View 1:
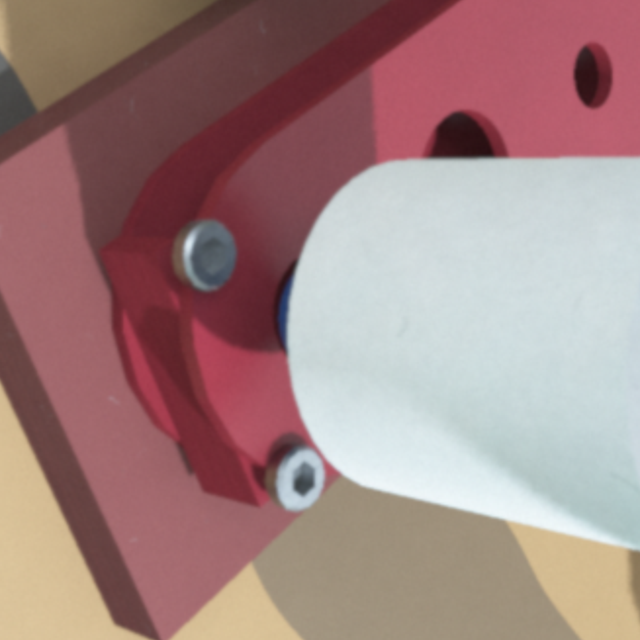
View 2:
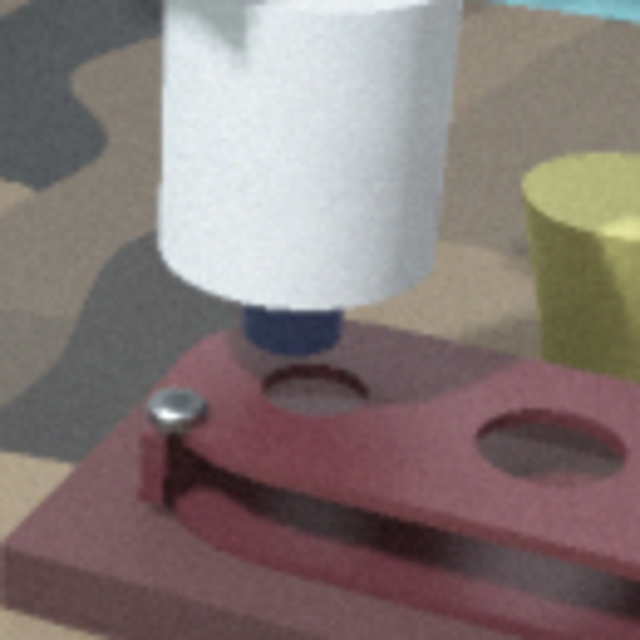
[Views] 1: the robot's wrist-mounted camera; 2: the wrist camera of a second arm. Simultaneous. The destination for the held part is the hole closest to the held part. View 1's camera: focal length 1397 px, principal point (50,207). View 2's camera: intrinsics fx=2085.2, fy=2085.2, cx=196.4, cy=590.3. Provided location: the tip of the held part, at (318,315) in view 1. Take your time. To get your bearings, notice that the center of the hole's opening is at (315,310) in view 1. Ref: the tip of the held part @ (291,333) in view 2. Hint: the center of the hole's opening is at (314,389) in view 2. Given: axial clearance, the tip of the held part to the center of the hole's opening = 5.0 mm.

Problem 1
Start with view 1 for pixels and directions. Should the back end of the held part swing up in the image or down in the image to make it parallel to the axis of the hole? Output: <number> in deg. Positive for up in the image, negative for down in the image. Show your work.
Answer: Tip at (318,315)
30 mm back along its center line: (591,345)
If it were straight, that would be at (591,345)
The difference has a component of 0.0 px down in the image
At about 12.3 px/mm, that's 0.0 / 12.3 = 0.0 mm
Its back end leans asin(0.0 / 30) = 0° that way
=> 0
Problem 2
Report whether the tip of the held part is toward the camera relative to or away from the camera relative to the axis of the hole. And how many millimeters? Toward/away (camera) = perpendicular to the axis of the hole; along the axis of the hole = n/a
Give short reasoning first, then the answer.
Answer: View 1: tip at (318,315), hole at (315,310)
View 2: tip at (291,333), hole at (314,389)
Let g be the gap along the axis, d the offset away from view 1's camera, and s the offset downward in view 1
s ≈ 0.5 mm
In view 1 it looks 0.4 mm out along the axis: 0.73 g + 0.68 d = 0.4
In view 2 it looks 6.1 mm out along the axis: 0.88 g - 0.4 d - 0.27 s = 6.1
Solving: g = 4.9 mm, d = -4.7 mm
=> Toward, 4.7 mm
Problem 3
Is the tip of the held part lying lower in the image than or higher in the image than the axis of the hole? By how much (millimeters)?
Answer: Lower, 0.5 mm
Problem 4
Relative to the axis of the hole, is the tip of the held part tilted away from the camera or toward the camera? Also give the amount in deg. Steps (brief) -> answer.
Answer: If it were straight, the held part would be seen about 47° from end-on
It's seen about 47° from end-on
Its back end leans 47 - 47 = 0°
=> 0 degrees
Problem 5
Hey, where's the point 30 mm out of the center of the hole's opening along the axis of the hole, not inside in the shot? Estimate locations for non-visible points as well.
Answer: (572,337)
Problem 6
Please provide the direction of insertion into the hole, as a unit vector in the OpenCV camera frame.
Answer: [-0.59, -0.02, 0.81]
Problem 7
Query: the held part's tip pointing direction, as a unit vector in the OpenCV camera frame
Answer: [-0.59, -0.02, 0.81]
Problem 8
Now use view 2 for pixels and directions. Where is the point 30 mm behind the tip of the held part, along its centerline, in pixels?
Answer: (308,79)
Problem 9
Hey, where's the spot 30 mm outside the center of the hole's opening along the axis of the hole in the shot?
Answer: (332,139)
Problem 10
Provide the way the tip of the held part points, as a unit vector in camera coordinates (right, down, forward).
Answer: [-0.03, 0.82, 0.57]
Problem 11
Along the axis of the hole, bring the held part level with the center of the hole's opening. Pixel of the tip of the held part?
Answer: (289,372)
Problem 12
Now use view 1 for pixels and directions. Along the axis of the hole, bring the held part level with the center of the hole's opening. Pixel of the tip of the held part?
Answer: (282,311)
